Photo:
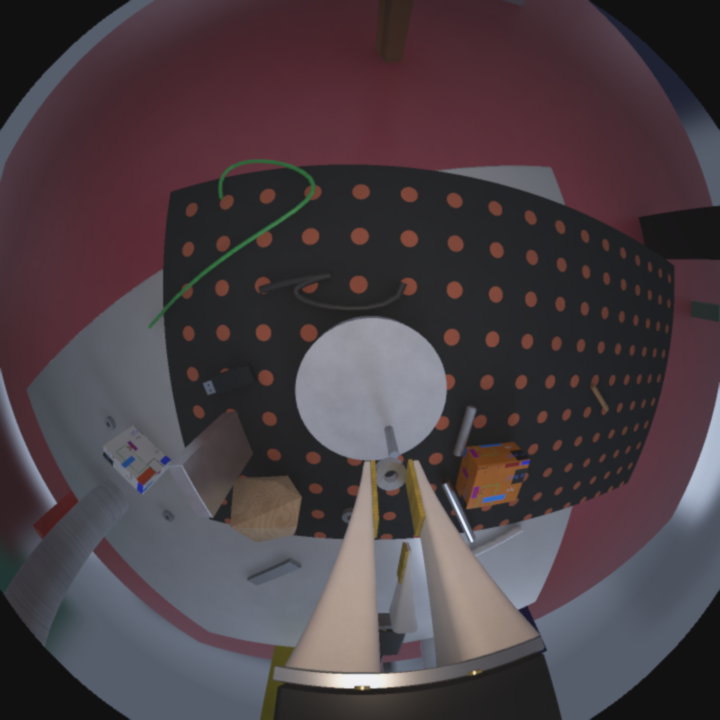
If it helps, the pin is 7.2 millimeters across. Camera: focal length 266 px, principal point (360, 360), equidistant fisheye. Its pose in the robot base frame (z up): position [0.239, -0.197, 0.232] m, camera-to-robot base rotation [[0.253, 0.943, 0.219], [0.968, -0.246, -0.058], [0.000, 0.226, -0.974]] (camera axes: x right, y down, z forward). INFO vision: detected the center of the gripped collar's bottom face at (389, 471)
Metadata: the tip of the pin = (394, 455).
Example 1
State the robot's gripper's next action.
Swing the gripped collar's back end 6° left and 10° away from the camera, pivoting on its leading end. Shift the gripped collar 5 mm right and 1 mm away from the camera. Then guide it straight on.
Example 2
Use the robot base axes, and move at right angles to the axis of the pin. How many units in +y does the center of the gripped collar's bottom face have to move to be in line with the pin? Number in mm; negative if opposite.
+5
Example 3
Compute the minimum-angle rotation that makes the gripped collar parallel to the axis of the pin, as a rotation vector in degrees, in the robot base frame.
[7, 9, 0]
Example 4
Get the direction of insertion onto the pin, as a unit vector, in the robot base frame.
[0.00, 0.00, -1.00]
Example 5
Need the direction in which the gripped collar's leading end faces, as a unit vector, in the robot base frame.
[0.16, -0.12, -0.98]
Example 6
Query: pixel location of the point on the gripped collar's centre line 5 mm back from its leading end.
(390, 474)
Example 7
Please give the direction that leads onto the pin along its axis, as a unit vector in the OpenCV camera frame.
[0.00, -0.23, 0.97]
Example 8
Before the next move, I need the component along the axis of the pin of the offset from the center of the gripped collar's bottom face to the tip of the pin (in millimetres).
18
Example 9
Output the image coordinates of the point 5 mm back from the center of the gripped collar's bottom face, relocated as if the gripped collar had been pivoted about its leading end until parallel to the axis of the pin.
(389, 476)
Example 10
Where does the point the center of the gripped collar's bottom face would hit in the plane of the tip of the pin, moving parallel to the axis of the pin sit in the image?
(386, 455)
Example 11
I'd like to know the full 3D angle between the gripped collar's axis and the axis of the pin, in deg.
11
